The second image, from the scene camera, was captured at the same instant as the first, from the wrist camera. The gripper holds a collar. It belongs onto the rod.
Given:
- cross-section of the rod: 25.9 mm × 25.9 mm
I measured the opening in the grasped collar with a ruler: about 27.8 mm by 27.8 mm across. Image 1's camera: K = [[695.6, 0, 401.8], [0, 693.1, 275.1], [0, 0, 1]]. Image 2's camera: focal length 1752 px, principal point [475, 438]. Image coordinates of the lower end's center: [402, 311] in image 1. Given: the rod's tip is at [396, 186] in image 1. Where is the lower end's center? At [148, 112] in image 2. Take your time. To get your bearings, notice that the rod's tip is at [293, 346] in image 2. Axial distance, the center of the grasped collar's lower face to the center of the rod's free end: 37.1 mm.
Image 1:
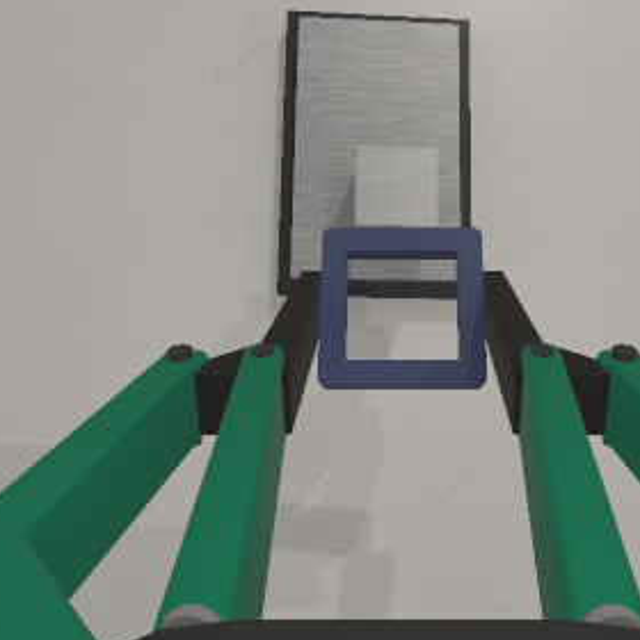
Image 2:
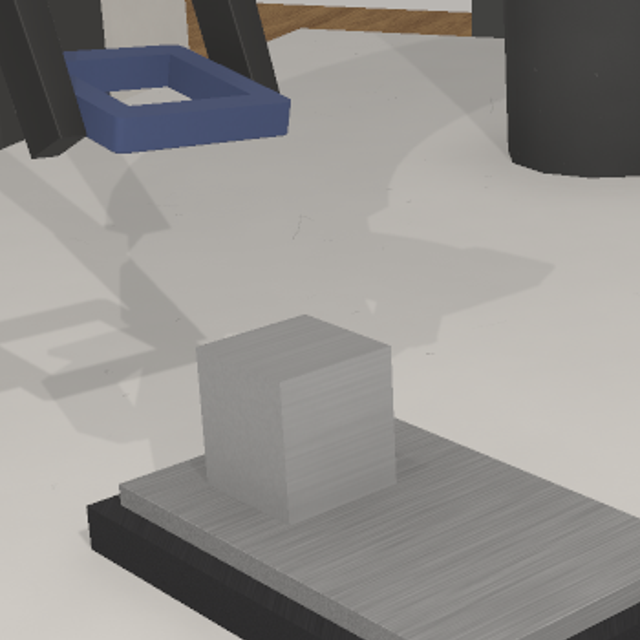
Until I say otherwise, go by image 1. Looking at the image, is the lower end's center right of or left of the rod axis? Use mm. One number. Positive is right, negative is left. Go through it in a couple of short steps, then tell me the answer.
Lower end at [402, 311], rod at [396, 186]
Gap along the axis ≈ 37.1 mm
Pushed straight on, it lands at [391, 324]
Its miss has a component of 4.5 px left
Scale that way ≈ 3.21 px/mm
Offset = 4.5 / 3.21 = 1.4 mm
Answer: -1.4
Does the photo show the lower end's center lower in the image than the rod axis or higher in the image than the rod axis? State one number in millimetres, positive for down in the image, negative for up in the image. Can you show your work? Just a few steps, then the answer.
Lower end at [402, 311], rod at [396, 186]
Gap along the axis ≈ 37.1 mm
Pushed straight on, it lands at [391, 324]
Its miss has a component of 138.8 px down in the image
Scale that way ≈ 3.15 px/mm
Offset = 138.8 / 3.15 = 44.1 mm
Answer: 44.1
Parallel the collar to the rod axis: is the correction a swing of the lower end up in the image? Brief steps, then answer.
Lower end at [402, 311]
10 mm back along its center line: [402, 300]
If it were straight, that would be at [405, 306]
The difference has a component of 6.4 px up in the image
At about 4.14 px/mm, that's 6.4 / 4.14 = 1.5 mm
Its tail end leans asin(1.5 / 10) = 9° that way, so its lower end points down in the image
Answer: yes
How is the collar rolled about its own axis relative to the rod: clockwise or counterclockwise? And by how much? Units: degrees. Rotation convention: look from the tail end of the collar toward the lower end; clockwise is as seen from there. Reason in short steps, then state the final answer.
Across its lower end, its midline runs from [323, 311] to [481, 311]
Matched to the rod, that would run from [323, 311] to [481, 311]
So it's rolled about 0°
Answer: 0°
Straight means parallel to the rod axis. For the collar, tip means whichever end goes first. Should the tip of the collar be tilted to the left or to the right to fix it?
The tip should be tilted to the left.
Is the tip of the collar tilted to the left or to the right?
The tip is tilted to the right.
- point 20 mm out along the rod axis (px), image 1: [402, 165]
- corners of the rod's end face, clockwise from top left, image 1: [356, 145], [437, 148], [437, 226], [354, 224]
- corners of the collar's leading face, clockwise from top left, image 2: [4, 90], [175, 76], [291, 135], [116, 155]
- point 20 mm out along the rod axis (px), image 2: [286, 243]
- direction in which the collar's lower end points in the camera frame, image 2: [-0.15, 0.89, 0.44]
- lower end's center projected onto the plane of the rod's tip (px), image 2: [165, 293]
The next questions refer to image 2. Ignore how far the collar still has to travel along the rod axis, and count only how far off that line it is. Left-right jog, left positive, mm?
-23.9 mm
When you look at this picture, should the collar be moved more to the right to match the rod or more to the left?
right
